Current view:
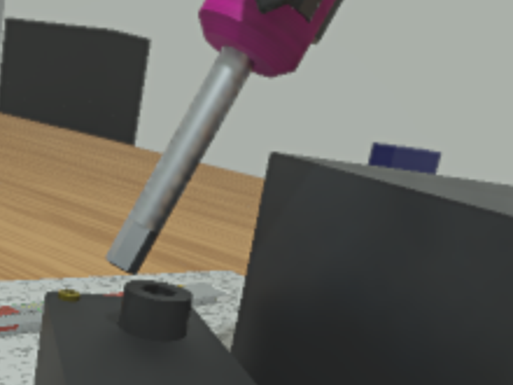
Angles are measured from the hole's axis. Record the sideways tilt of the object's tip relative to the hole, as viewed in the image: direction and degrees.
Left, 20°
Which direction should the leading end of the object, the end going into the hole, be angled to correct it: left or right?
right
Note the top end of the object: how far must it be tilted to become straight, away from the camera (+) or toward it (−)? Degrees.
-8°
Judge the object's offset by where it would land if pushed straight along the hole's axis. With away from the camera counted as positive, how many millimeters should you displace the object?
7.8 mm
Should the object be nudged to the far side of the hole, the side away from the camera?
Yes
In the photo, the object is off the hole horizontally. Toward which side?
The left side
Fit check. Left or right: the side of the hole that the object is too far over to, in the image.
Left
